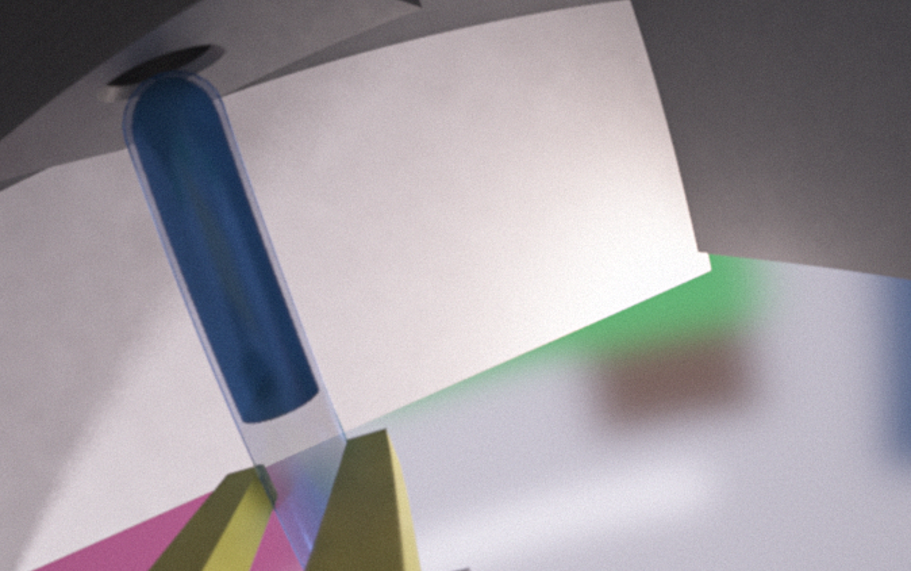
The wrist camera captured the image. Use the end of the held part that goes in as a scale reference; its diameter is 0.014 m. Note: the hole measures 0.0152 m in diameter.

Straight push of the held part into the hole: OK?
Yes. It's lined up and straight, so push it straight in.
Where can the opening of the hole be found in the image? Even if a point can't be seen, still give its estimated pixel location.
(161, 73)
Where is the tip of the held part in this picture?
(158, 75)
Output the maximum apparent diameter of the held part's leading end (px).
21 px
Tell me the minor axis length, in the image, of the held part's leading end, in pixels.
5 px
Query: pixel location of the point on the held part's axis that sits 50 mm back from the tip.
(284, 414)
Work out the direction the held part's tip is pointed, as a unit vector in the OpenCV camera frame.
[-0.30, -0.89, -0.33]
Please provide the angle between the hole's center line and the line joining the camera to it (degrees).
76 deg
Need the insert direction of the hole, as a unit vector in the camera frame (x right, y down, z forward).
[-0.31, -0.89, -0.34]
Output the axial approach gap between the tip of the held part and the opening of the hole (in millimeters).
0.2 mm
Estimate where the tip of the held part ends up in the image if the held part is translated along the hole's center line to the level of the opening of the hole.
(158, 74)
